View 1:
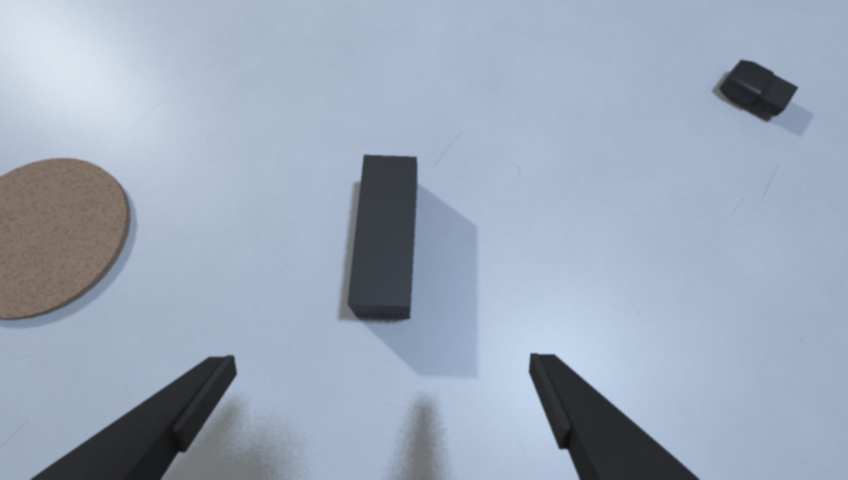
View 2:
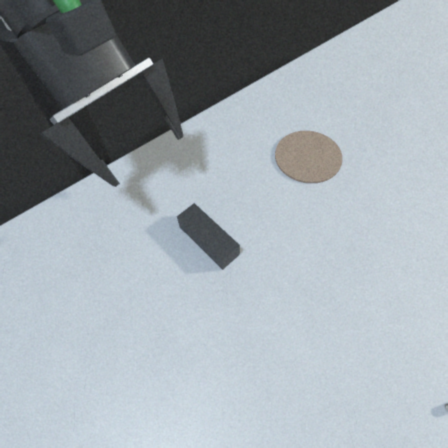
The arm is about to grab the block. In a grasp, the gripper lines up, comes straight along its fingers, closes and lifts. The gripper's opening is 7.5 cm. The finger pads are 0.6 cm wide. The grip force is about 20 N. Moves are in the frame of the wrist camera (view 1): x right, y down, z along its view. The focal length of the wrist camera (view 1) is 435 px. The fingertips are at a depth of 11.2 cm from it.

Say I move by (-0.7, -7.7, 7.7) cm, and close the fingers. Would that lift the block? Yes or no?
No
